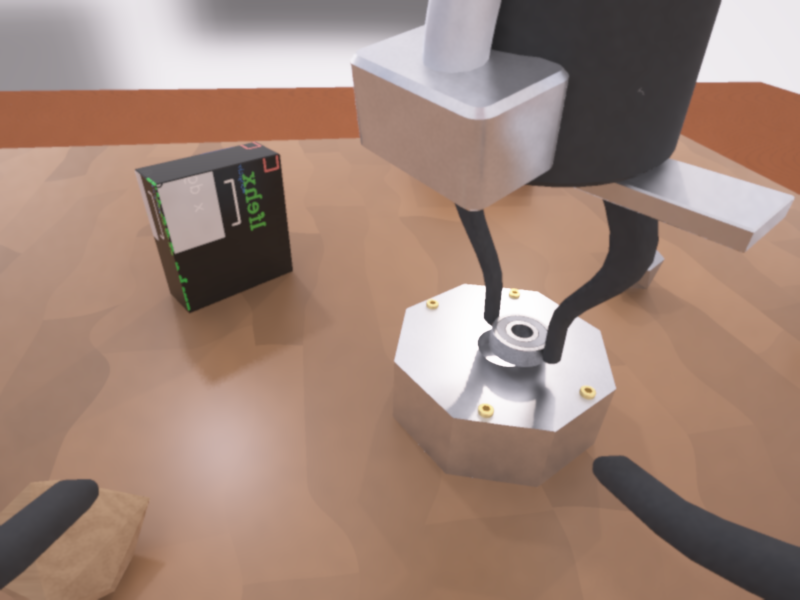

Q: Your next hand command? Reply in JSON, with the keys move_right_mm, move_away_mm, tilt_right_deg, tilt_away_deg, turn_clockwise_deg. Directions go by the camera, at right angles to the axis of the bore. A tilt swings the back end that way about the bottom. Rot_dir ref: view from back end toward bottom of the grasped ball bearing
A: {"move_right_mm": -4.8, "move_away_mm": 3.2, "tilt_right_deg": -1, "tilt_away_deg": 0, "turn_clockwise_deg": 0}
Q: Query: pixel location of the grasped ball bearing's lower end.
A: x=518, y=346
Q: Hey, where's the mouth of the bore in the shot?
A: x=506, y=346
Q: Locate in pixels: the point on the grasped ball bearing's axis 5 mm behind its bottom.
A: x=520, y=336
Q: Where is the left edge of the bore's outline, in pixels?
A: x=477, y=339
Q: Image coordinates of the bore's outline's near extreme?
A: x=501, y=364
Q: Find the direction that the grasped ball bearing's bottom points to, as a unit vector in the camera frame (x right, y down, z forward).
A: [-0.04, 0.81, 0.59]
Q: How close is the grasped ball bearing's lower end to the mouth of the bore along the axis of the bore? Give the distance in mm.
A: 3.9 mm
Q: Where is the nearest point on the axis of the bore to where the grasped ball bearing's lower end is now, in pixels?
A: x=507, y=338
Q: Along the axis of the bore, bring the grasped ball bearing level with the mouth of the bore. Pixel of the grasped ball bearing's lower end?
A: x=516, y=353
